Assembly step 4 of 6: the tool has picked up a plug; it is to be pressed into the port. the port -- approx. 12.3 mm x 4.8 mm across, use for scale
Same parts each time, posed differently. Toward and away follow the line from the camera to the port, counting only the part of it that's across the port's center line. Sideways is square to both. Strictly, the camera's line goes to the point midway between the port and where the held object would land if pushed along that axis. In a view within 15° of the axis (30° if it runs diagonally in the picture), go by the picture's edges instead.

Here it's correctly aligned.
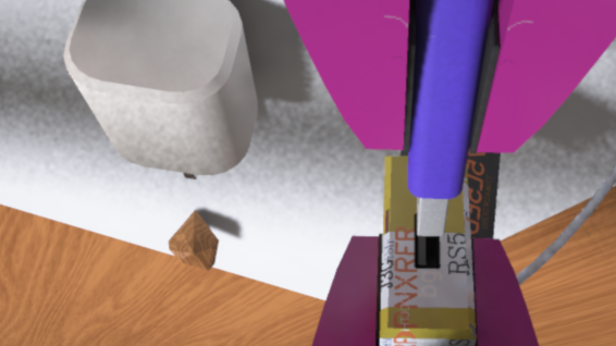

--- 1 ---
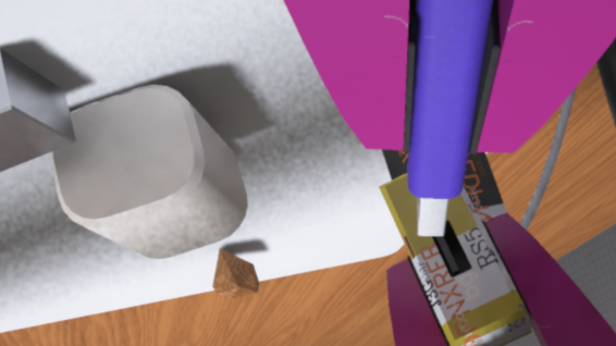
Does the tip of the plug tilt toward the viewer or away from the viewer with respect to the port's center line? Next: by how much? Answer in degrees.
Toward, 6.1°
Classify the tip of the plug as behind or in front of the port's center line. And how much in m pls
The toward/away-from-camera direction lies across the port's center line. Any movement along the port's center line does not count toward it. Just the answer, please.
In front, 0.002 m
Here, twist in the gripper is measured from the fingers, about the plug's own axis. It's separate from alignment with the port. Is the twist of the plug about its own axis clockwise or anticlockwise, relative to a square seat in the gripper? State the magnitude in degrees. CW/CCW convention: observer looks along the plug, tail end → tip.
0.0°
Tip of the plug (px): (430, 208)

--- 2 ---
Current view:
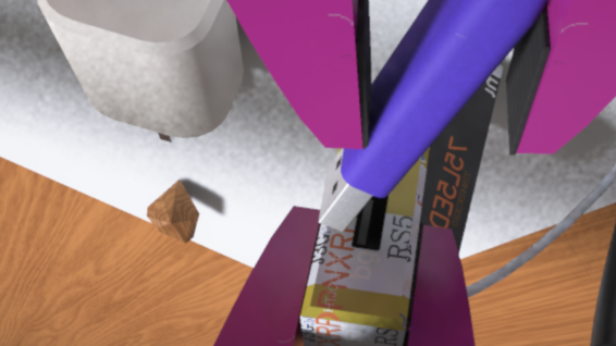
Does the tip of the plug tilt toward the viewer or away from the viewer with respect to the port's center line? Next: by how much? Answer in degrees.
Toward, 1.6°
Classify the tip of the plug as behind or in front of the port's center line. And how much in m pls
Behind, 0.001 m
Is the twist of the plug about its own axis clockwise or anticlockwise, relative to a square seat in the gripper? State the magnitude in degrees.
Clockwise, 3.4°
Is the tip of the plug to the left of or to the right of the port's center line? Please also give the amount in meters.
Left, 0.006 m
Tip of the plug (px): (334, 200)

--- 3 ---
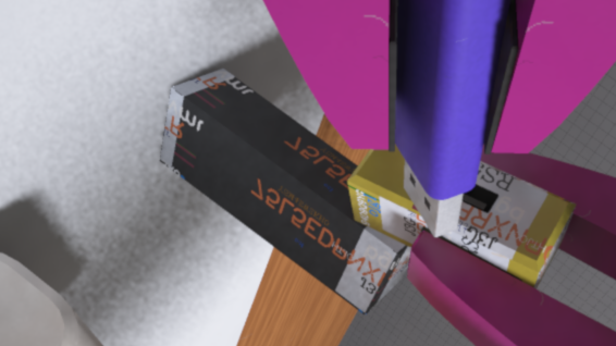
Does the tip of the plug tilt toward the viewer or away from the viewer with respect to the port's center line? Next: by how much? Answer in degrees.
Toward, 4.8°
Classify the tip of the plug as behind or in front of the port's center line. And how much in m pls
In front, 0.009 m
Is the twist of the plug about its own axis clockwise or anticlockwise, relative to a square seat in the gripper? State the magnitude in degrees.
Anticlockwise, 26.7°
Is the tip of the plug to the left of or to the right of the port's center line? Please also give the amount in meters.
Left, 0.006 m
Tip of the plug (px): (430, 208)

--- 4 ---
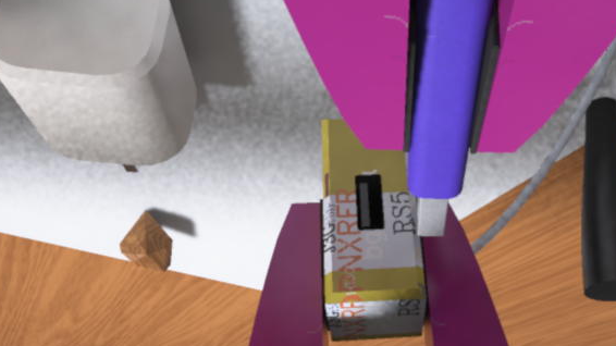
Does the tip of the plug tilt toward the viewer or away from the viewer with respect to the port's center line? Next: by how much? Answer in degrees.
0.0°
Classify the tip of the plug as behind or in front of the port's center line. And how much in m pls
In front, 0.003 m
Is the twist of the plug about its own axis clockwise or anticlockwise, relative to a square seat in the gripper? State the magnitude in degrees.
0.0°
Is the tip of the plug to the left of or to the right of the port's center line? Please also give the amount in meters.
Right, 0.011 m
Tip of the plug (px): (430, 208)

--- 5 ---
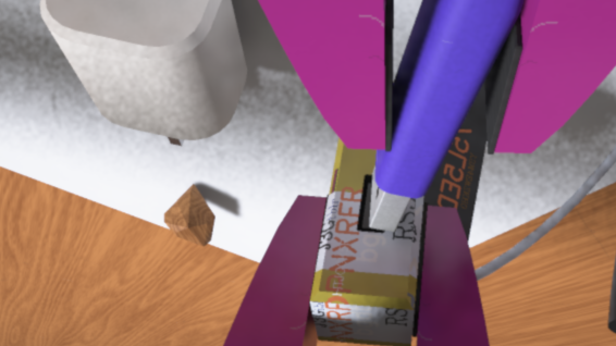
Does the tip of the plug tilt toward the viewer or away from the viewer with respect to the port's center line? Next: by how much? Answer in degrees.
Away, 2.4°
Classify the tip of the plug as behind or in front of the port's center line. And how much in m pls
0.000 m
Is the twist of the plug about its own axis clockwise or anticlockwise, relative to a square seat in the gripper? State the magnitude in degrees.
Clockwise, 1.7°
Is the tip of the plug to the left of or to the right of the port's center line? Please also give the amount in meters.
Right, 0.002 m
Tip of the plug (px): (383, 201)

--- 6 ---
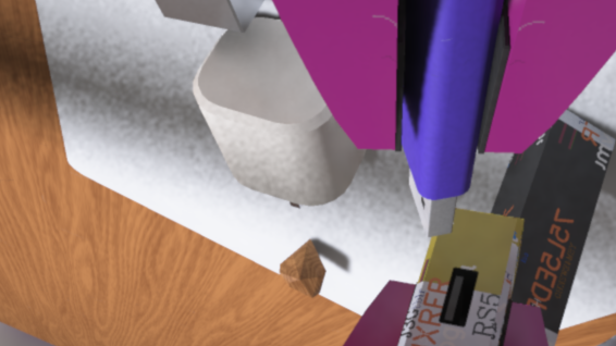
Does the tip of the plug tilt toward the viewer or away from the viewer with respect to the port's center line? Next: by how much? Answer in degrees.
Away, 4.7°
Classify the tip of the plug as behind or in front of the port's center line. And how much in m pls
Behind, 0.010 m
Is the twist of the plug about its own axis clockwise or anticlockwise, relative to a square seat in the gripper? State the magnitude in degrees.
Anticlockwise, 14.8°
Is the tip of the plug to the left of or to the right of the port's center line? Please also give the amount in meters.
Left, 0.005 m
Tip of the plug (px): (430, 208)

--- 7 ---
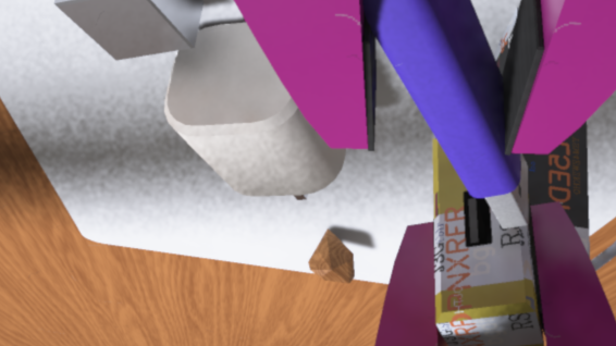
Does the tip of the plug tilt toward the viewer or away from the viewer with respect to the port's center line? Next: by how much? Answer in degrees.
Away, 1.2°
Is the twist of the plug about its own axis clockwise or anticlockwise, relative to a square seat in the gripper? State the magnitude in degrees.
Clockwise, 4.2°
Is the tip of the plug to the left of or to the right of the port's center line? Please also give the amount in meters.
Right, 0.007 m
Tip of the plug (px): (515, 197)
